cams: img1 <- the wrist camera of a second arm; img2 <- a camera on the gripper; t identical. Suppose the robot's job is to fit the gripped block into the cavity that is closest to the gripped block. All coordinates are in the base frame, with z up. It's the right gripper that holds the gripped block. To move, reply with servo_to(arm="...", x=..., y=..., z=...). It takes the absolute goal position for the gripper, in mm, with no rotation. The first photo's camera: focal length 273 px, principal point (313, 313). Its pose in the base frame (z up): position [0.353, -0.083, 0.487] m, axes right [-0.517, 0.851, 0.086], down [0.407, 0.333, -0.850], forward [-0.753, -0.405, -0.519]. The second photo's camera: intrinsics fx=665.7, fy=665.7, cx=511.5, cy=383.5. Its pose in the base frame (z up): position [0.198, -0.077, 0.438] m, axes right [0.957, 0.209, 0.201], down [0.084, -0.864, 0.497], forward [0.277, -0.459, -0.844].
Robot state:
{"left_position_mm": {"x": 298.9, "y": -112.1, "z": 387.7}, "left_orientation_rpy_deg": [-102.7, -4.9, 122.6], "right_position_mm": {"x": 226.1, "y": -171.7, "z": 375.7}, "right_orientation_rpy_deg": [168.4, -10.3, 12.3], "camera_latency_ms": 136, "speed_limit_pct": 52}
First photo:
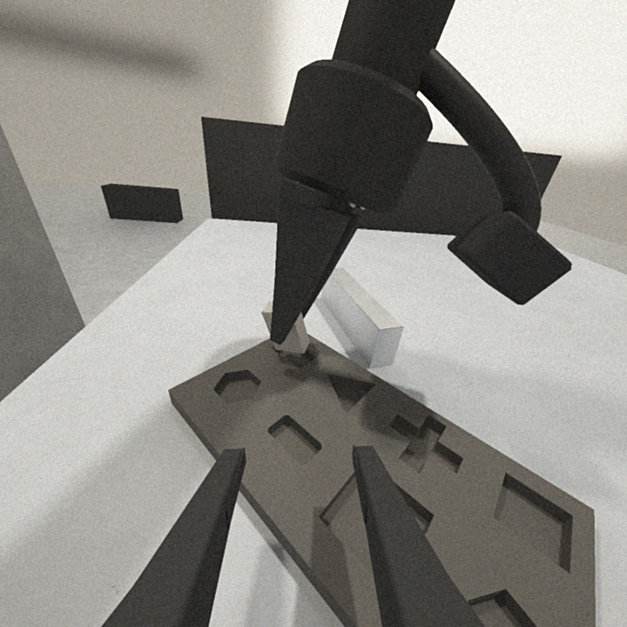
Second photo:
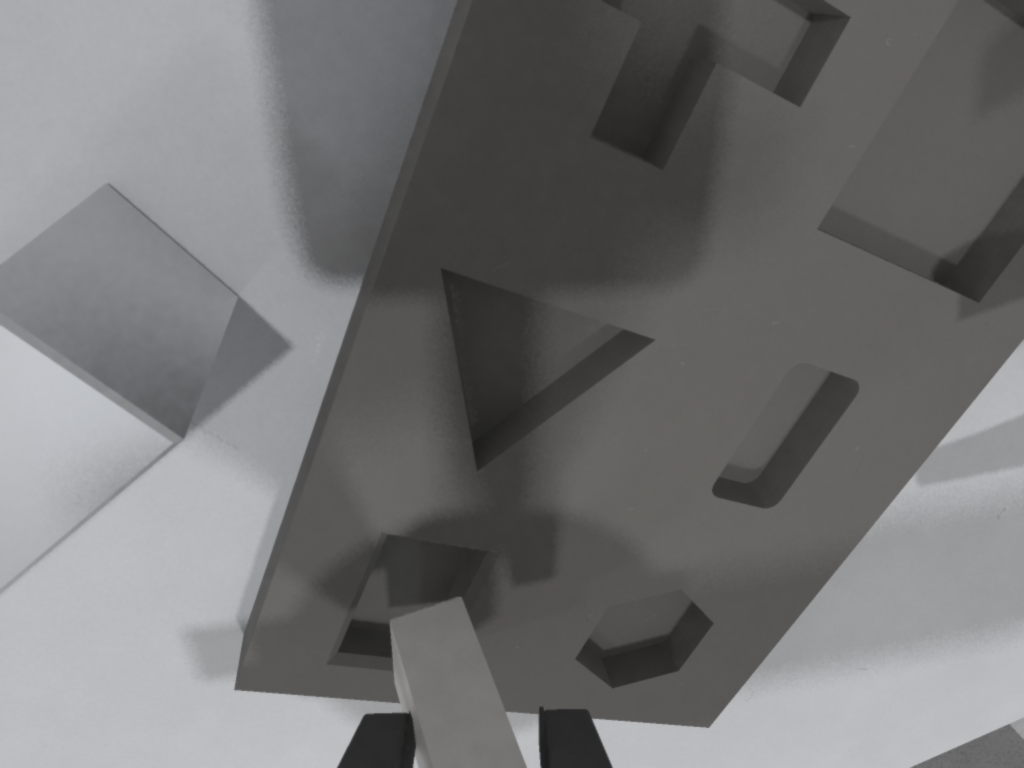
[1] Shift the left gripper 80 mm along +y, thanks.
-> servo_to(arm="left", x=298.9, y=-32.1, z=387.7)
